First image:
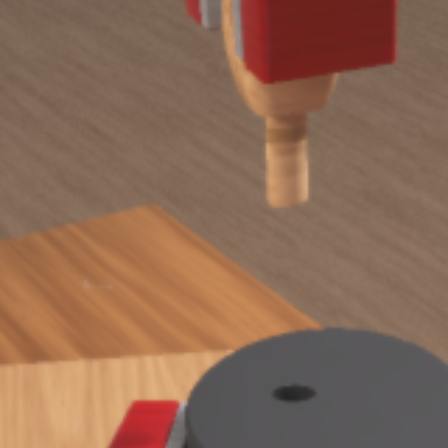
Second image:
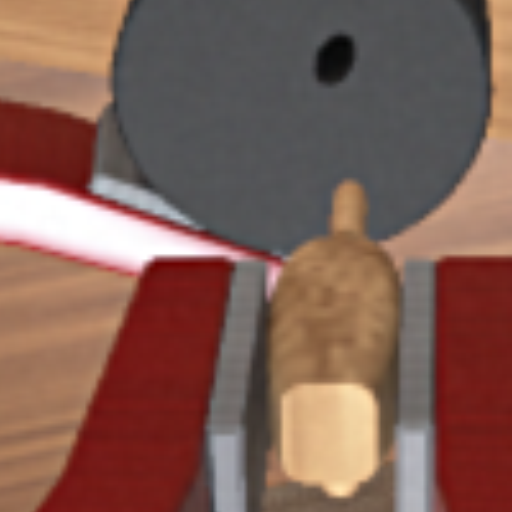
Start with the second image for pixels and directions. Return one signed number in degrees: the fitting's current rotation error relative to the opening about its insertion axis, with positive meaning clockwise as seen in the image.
-23.2

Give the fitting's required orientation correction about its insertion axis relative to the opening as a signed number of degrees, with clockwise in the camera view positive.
23.2°

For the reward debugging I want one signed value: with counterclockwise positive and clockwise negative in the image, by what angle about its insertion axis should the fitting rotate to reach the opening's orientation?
-23.2°

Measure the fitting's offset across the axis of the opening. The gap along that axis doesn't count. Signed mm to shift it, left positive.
2.8 mm

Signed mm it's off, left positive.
-2.8 mm

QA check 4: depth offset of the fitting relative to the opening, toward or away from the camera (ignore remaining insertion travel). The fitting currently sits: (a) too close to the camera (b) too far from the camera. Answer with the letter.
b

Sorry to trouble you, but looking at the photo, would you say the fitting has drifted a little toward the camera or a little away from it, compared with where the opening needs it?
away
